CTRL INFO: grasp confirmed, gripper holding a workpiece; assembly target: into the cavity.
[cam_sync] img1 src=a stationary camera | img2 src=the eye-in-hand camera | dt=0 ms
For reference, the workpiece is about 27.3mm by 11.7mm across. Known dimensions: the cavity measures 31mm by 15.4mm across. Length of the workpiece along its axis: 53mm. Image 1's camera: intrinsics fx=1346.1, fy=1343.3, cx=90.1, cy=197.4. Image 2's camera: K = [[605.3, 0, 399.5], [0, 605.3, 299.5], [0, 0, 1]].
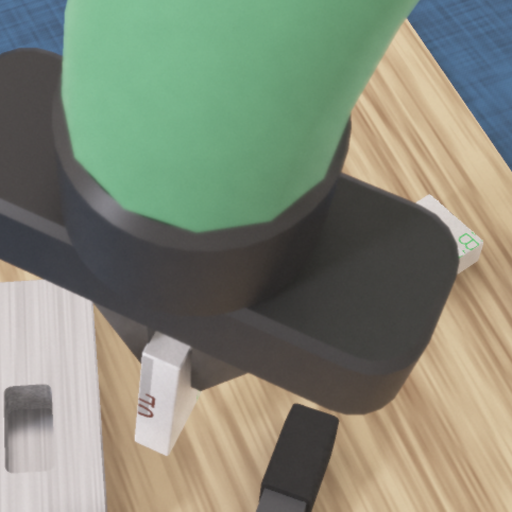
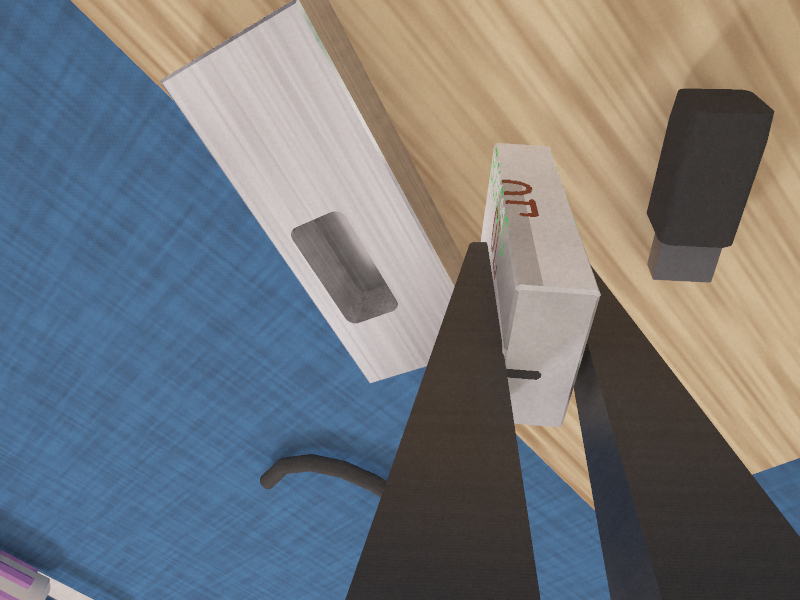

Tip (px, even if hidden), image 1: (169, 414)
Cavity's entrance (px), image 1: (28, 427)
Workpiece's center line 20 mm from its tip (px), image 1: (173, 382)
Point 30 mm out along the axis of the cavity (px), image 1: (21, 377)
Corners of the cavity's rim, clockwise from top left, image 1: (3, 386), (51, 383), (55, 470), (4, 473)
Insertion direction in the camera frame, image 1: [0.04, 0.63, 0.78]
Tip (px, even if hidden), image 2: (512, 202)
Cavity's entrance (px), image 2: (345, 270)
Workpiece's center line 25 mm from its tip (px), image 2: (523, 263)
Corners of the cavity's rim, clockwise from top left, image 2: (286, 231), (340, 207), (401, 308), (350, 325)
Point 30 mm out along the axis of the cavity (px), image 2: (316, 347)
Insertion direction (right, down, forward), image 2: [0.13, -0.57, 0.81]
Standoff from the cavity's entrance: 0.5 mm
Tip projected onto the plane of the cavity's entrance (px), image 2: (512, 201)
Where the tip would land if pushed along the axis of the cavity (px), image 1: (169, 415)
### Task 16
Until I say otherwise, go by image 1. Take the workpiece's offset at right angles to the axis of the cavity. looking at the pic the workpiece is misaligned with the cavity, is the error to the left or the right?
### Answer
to the right
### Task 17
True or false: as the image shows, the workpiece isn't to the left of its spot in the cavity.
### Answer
True
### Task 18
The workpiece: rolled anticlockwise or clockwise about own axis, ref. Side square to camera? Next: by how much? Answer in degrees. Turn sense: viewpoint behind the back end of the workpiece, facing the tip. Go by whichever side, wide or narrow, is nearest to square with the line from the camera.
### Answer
18° clockwise
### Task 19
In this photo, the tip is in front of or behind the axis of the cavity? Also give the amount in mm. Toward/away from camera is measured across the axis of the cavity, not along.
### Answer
1.0 mm behind
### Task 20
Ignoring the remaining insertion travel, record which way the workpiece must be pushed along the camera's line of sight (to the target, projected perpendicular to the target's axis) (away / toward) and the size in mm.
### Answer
Toward, 1.0 mm
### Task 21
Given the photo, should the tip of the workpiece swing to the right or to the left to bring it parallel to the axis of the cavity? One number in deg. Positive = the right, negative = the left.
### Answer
+3
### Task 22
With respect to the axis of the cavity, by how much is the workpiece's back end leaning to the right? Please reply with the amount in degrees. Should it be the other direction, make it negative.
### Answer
+3
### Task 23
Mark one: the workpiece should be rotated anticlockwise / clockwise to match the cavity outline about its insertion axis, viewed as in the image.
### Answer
anticlockwise
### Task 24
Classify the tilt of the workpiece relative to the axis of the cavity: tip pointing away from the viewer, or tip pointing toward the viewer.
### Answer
Away
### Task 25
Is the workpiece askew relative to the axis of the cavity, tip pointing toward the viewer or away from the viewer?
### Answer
Away
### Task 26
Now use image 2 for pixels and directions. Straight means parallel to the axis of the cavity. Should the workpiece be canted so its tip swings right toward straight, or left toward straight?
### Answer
Right
